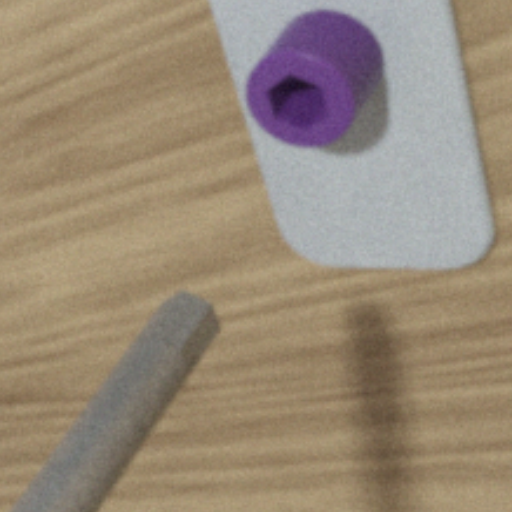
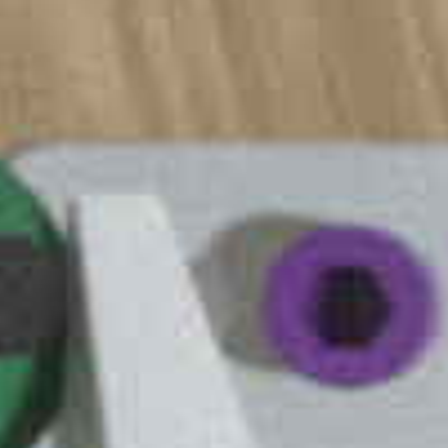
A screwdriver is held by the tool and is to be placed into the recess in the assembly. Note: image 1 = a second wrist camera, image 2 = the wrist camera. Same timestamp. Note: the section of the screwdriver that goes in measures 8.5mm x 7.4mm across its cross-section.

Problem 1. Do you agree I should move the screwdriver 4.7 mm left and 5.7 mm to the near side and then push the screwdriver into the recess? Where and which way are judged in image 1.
Yes. It's already straight, so go ahead.
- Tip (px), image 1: [193, 312]
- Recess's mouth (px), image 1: [297, 103]
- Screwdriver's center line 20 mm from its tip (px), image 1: [121, 415]
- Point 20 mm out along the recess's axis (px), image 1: [236, 188]
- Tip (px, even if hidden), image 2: [188, 307]
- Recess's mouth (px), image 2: [345, 307]
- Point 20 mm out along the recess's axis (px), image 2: [313, 310]
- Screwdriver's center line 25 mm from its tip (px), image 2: [120, 310]
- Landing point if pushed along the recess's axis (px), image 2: [266, 301]
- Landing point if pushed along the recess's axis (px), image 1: [307, 147]
